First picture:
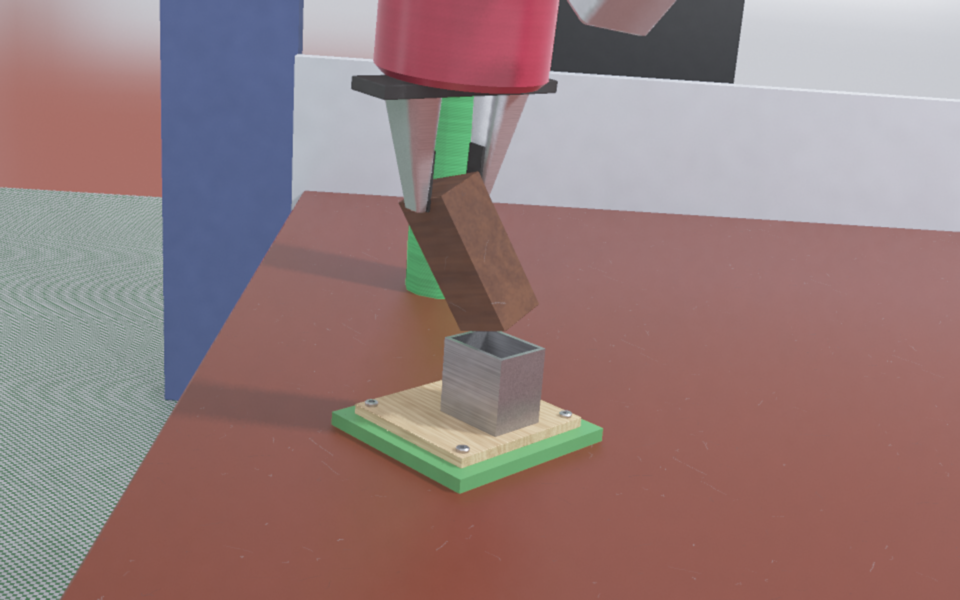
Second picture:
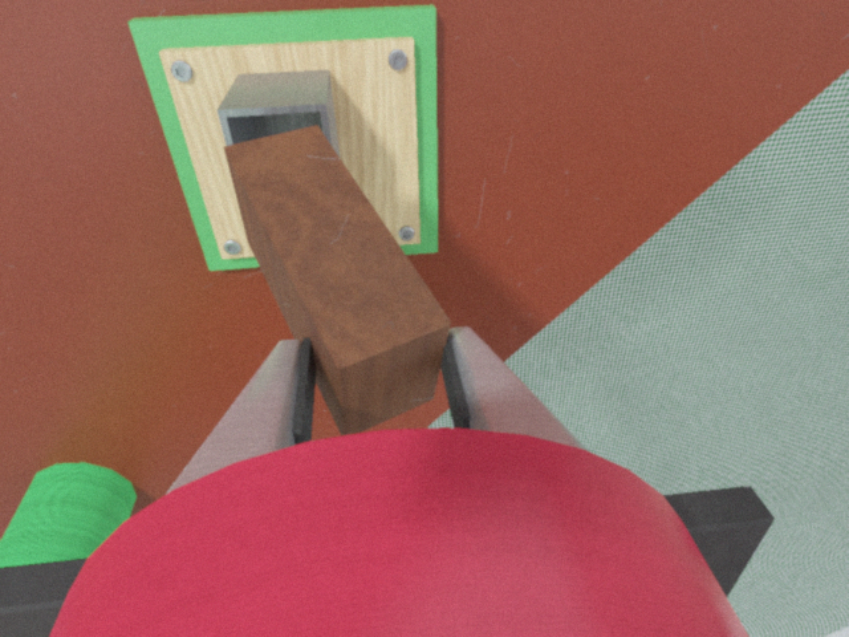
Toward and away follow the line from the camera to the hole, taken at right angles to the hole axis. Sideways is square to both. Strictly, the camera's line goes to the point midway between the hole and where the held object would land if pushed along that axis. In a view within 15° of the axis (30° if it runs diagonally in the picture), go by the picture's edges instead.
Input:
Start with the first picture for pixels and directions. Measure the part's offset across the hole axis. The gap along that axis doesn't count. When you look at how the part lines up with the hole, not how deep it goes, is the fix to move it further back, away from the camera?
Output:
Yes
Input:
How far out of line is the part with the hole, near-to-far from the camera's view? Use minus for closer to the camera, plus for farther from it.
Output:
-1.2 mm
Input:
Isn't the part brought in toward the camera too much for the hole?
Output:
Yes
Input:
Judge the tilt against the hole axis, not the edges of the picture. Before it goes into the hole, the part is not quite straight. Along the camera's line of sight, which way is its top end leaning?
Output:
Toward the camera
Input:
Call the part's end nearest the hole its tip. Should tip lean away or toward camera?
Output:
toward
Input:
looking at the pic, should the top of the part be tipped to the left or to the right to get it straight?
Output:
right
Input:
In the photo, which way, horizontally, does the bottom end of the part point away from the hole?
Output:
Right
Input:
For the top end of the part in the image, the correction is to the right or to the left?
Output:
right
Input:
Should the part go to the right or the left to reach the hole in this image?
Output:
The left
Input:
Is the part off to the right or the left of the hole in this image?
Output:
The right
